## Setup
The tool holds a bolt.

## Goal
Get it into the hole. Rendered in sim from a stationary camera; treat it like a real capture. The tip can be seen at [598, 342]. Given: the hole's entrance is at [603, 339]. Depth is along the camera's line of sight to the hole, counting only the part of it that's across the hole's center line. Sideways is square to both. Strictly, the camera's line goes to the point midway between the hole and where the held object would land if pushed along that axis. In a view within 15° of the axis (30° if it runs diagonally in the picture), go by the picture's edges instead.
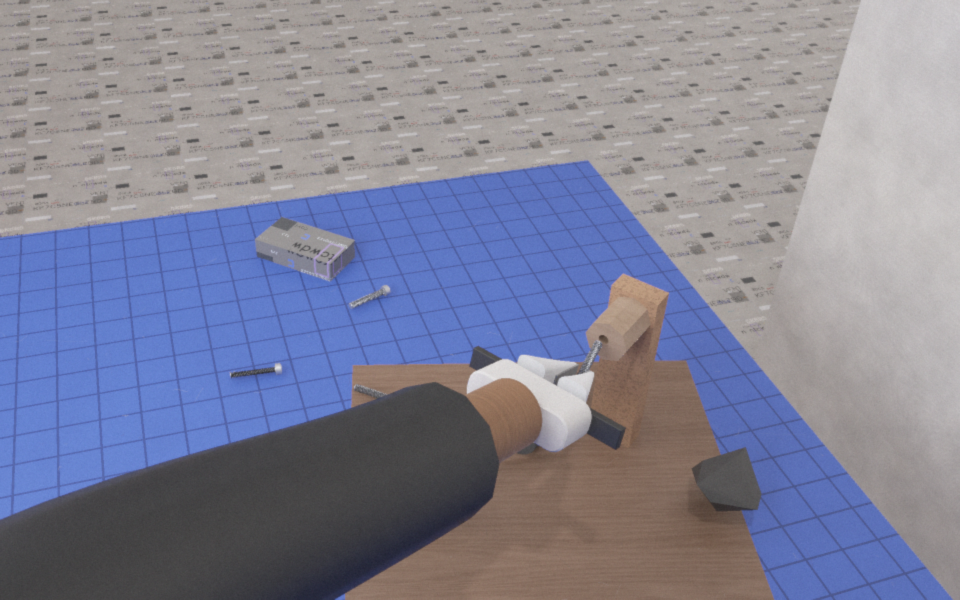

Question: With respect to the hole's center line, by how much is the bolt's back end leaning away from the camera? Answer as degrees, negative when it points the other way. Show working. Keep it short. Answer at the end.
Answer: If it were straight, the bolt would be seen about 45° from end-on
It's seen about 61° from end-on
Its back end leans 61 - 45 = 16° farther from the camera, so its tip points closer to the camera
Answer: 16

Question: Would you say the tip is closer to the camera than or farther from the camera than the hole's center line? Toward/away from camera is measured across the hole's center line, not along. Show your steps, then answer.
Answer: Tip at [598, 342], hole at [603, 339]
Gap along the axis ≈ 7.0 mm
Pushed straight in, it lands at [603, 337]
Its miss has a component of 1.7 px closer to the camera
Scale that way ≈ 1.07 px/mm
Offset = 1.7 / 1.07 = 1.6 mm
Answer: Closer

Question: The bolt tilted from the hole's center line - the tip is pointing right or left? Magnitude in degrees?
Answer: Left, 13 degrees
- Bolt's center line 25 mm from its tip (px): [582, 372]
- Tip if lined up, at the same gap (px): [598, 345]
